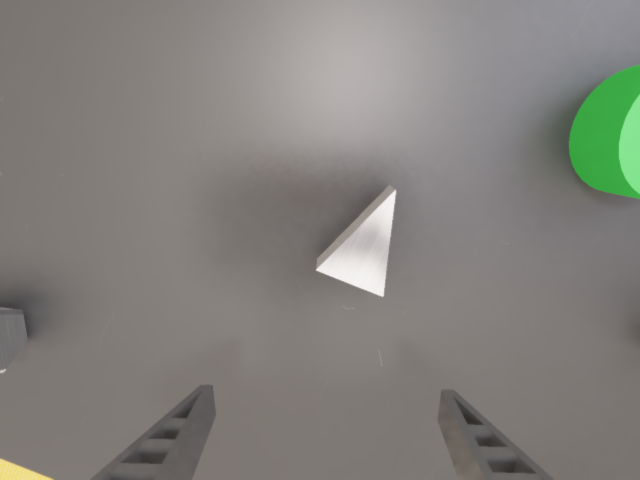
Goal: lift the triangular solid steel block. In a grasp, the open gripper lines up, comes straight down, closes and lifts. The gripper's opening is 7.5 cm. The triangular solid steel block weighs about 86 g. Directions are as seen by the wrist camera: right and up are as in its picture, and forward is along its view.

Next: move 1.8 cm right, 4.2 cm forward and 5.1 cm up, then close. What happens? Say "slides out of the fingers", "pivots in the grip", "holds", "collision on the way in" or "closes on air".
holds

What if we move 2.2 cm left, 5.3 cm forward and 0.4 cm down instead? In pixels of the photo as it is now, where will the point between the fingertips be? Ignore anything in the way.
(278, 357)

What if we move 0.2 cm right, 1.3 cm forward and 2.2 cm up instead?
(330, 325)

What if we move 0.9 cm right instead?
(352, 402)

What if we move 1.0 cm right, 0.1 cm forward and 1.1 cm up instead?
(355, 369)

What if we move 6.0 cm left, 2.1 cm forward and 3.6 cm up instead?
(174, 284)

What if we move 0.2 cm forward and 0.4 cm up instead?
(325, 388)
